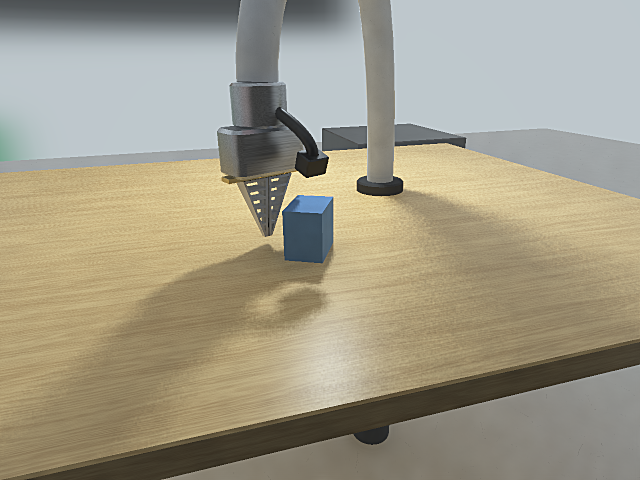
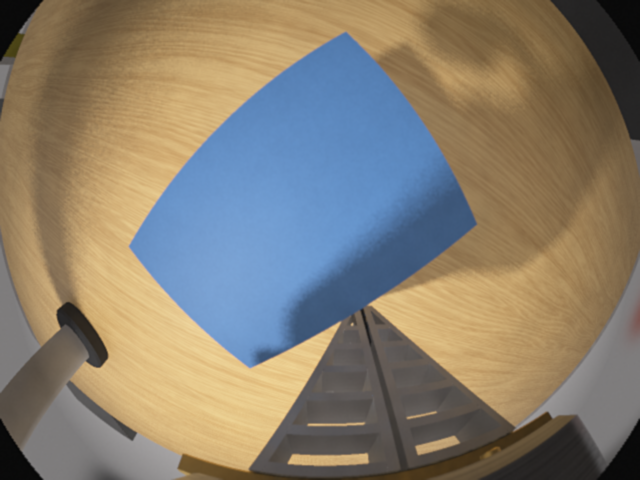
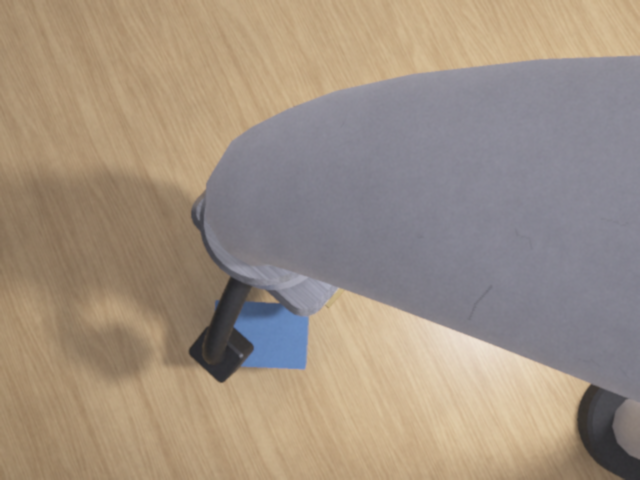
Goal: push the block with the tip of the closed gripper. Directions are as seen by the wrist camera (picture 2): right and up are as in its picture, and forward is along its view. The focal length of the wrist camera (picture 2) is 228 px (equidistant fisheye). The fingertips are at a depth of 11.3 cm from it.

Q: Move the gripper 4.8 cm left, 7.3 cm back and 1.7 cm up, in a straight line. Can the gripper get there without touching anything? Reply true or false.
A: false
